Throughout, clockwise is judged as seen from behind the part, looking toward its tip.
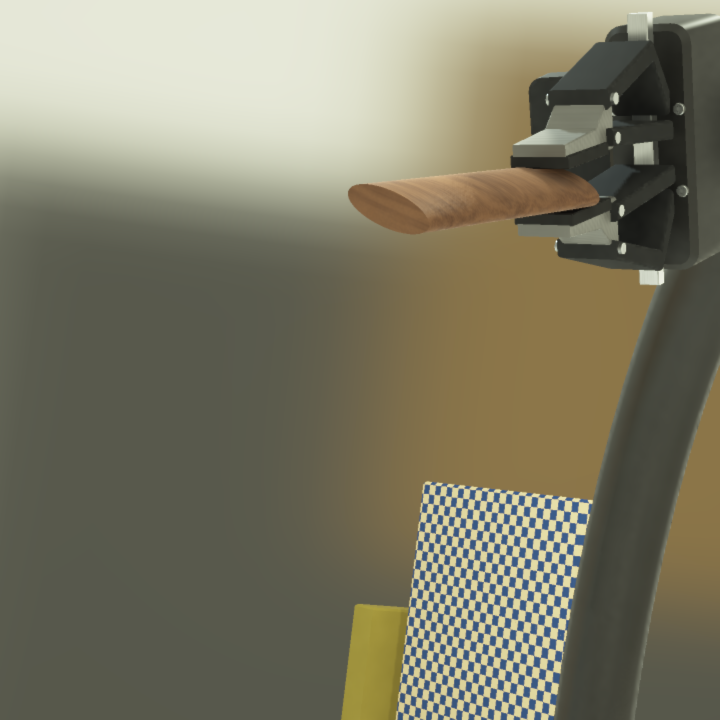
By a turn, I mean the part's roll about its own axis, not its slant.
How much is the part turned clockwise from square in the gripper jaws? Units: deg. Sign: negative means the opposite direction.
-20
